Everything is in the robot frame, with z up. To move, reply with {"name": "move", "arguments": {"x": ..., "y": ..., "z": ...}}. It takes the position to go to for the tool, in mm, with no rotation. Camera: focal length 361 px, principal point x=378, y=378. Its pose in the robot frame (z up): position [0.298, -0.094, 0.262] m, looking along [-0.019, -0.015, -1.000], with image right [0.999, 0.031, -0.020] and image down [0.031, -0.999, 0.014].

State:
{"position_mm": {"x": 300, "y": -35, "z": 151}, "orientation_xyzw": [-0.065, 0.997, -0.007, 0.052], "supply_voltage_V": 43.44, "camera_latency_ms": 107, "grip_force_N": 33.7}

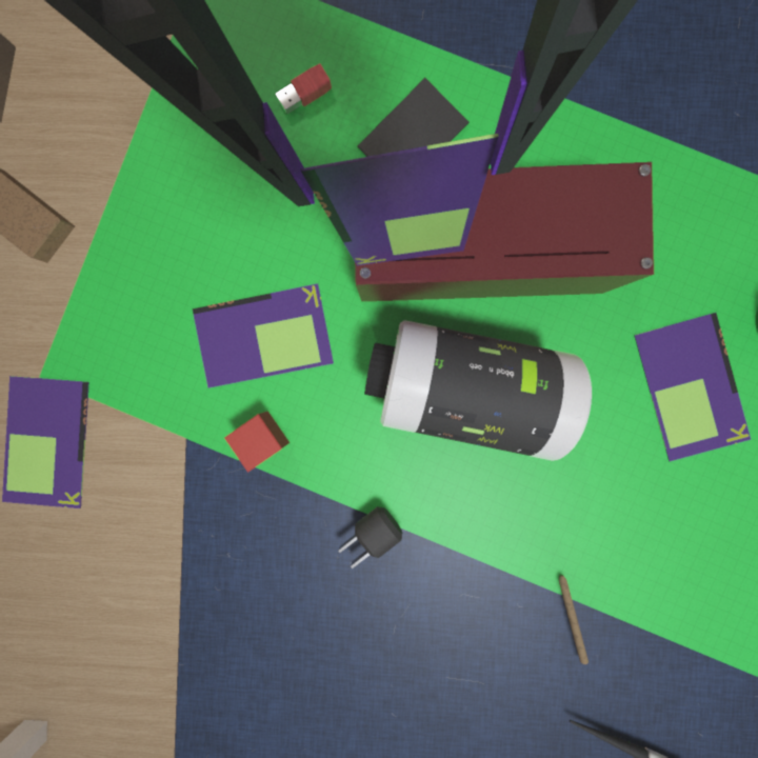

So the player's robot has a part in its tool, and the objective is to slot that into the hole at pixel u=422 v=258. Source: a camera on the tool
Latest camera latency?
107 ms
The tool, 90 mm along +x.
{"name": "move", "arguments": {"x": 390, "y": -35, "z": 151}}
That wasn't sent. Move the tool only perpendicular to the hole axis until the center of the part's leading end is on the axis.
{"name": "move", "arguments": {"x": 308, "y": -33, "z": 151}}
